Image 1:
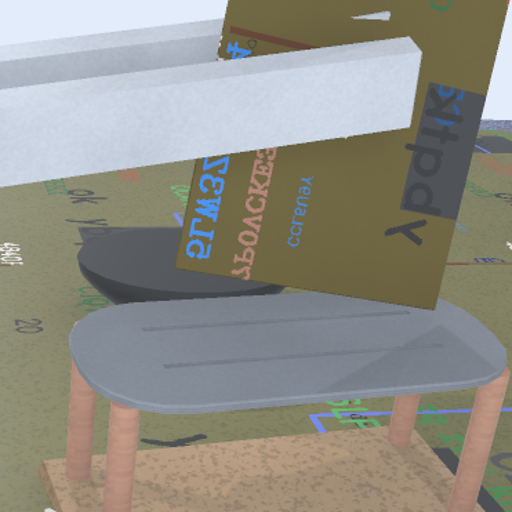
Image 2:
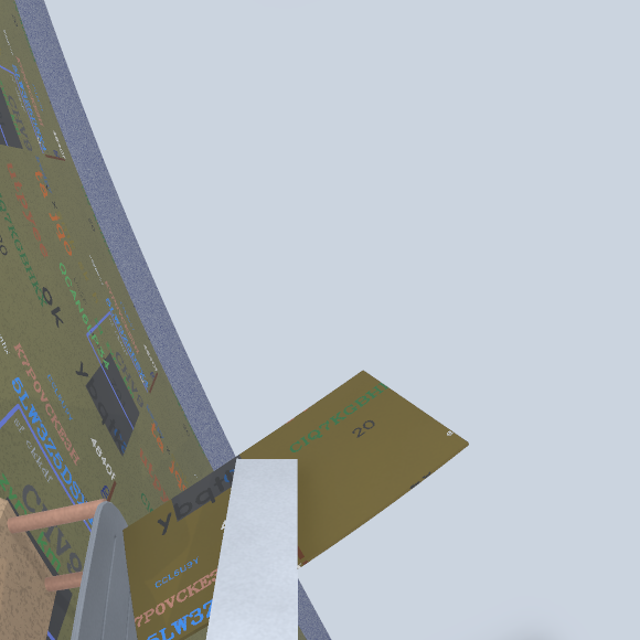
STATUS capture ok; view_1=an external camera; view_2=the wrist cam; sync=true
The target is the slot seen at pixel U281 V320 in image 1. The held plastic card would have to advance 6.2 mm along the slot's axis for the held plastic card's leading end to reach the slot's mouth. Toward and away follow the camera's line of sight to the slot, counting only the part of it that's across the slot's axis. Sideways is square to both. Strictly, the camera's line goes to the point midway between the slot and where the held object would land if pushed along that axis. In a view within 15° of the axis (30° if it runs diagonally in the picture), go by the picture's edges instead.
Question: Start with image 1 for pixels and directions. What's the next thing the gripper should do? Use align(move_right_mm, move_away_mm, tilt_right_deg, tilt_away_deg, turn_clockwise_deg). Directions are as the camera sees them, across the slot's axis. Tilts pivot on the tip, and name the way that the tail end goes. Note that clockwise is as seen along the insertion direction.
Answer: align(-4.4, -2.0, -3, -19, -2)
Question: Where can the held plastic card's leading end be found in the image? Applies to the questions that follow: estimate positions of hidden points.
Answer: (309, 290)
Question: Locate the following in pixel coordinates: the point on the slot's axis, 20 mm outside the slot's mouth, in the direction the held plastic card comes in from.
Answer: (296, 222)
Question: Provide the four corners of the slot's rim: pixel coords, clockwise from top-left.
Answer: (146, 327), (403, 310), (406, 314), (148, 331)
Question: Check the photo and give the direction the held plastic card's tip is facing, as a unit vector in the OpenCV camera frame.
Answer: [-0.20, 0.97, 0.17]
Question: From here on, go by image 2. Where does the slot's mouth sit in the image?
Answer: (106, 604)
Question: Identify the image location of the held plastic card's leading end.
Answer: (130, 587)
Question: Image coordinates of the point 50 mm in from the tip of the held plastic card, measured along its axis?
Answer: (293, 483)
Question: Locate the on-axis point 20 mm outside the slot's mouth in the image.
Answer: (180, 590)
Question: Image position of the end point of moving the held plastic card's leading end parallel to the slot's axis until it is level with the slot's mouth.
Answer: (108, 591)
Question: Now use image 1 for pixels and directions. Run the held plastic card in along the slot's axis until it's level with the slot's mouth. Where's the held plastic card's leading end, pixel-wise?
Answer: (304, 319)
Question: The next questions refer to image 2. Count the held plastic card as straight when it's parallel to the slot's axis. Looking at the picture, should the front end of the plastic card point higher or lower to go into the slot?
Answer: higher
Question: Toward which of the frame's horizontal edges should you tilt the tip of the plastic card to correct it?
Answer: Toward the top edge
